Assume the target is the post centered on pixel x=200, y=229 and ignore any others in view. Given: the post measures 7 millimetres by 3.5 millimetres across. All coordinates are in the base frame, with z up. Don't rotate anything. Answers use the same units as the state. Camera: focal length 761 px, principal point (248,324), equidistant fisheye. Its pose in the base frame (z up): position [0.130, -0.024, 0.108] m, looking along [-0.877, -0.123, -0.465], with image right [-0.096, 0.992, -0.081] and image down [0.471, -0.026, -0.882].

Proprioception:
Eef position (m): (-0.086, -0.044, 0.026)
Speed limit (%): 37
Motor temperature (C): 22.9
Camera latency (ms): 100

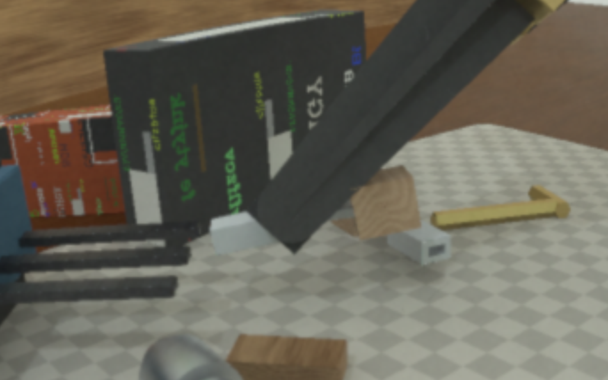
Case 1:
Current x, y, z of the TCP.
(-0.086, -0.044, 0.026)

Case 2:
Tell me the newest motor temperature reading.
22.9 C
